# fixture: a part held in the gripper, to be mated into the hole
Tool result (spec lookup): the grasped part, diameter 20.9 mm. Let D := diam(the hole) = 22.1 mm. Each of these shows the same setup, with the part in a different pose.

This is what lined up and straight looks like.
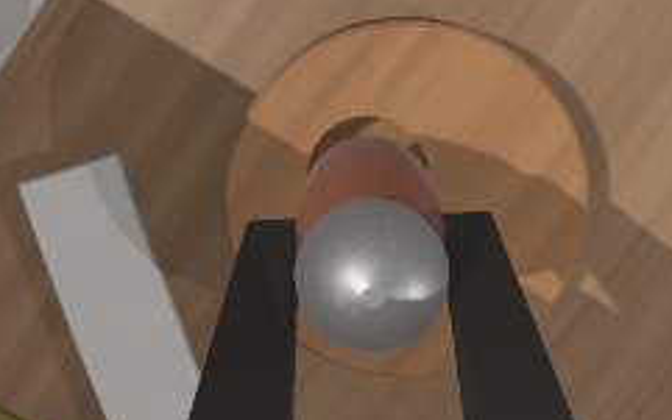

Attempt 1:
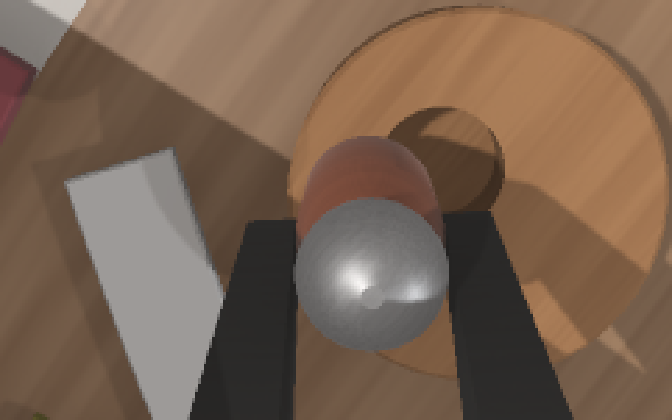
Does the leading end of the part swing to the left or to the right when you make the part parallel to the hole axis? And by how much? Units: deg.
0°

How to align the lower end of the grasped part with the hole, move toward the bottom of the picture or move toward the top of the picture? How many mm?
2.8 mm up

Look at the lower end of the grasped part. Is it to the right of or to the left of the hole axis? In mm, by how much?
12.6 mm left

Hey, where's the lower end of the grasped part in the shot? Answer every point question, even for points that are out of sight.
(368,198)

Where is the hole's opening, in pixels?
(441,170)

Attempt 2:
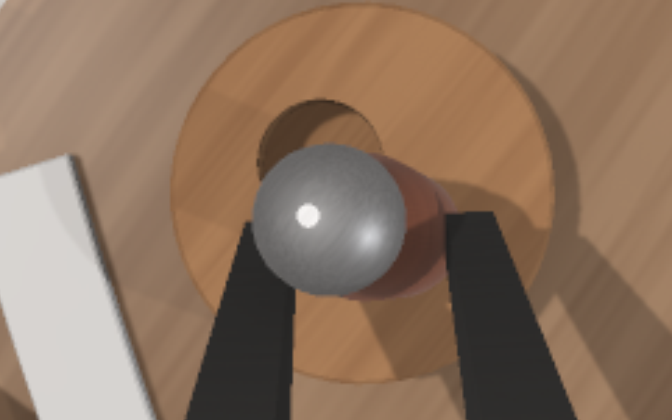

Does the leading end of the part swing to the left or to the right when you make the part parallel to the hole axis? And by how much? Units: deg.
13° left

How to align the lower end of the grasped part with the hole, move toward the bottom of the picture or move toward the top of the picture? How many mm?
11.6 mm up

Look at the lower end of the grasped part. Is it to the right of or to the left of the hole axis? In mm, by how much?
13.2 mm right

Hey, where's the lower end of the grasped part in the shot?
(398,233)

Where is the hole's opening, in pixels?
(320,162)
